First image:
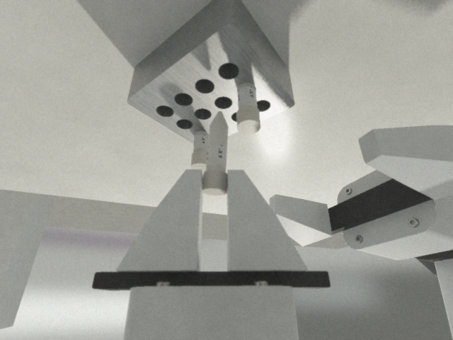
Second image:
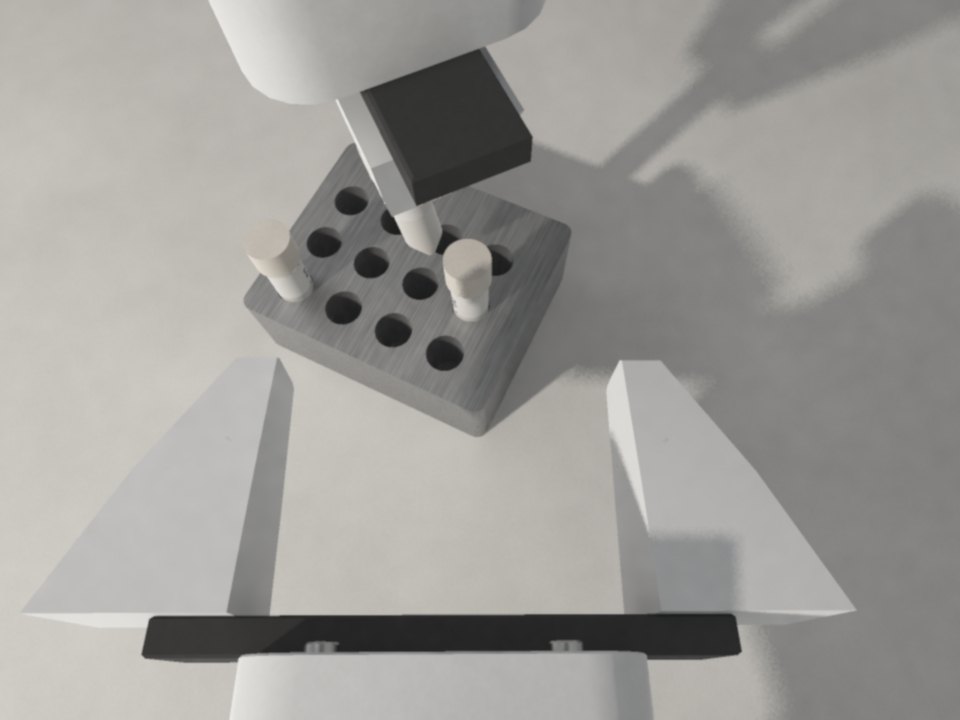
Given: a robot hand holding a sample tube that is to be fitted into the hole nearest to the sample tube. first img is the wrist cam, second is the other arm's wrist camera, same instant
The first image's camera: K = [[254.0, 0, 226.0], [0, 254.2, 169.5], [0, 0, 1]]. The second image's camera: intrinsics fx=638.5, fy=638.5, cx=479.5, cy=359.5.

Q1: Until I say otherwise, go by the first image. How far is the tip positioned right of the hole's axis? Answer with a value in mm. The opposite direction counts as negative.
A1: -2
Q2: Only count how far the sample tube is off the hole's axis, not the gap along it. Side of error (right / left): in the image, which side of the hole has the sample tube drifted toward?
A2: Left
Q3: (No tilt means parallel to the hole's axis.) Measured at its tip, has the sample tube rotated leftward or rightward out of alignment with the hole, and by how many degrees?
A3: Rightward, 3°
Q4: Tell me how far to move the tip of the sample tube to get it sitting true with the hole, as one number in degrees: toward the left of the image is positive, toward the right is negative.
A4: 3°
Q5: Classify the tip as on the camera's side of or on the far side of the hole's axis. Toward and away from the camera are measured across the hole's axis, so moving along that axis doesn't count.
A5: camera's side
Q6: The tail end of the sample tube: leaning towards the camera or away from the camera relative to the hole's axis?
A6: away
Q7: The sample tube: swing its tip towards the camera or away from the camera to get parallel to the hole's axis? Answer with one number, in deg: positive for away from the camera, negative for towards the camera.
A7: +6
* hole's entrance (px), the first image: (223, 102)
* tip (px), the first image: (220, 112)
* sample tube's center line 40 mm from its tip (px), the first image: (215, 179)
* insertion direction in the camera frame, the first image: [-0.01, -0.89, 0.46]
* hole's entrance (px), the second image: (420, 283)
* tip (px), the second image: (430, 251)
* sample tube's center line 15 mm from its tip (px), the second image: (418, 221)
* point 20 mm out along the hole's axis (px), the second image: (412, 248)
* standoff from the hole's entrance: 12 mm
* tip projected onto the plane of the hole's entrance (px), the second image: (434, 271)
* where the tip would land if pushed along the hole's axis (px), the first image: (220, 96)
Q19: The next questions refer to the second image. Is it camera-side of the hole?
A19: No.
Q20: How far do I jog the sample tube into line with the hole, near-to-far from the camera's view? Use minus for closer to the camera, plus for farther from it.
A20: -3 mm
